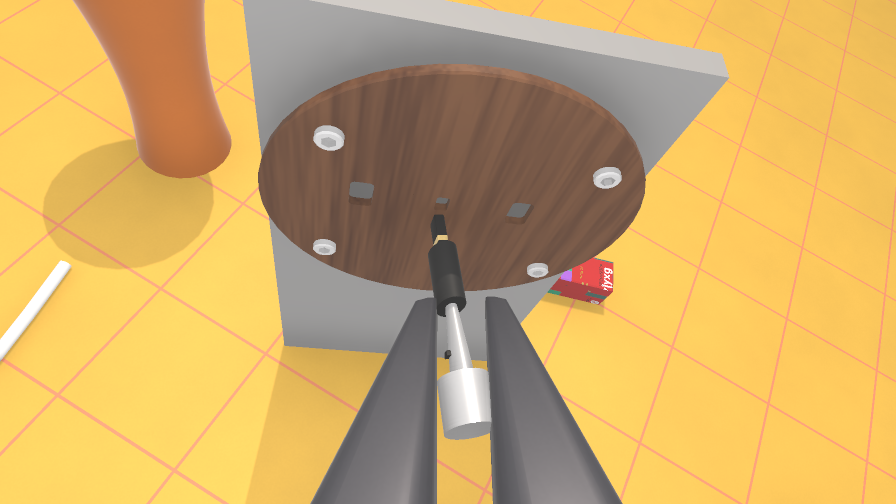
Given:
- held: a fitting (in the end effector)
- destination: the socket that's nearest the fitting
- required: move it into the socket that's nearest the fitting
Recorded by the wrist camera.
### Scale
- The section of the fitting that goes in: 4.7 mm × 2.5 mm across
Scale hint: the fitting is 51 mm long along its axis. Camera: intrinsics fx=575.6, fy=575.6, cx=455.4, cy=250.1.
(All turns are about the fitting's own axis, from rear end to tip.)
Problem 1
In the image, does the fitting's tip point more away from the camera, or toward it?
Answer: Away
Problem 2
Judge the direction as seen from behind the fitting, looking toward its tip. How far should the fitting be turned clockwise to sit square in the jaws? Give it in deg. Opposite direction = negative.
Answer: -15.9
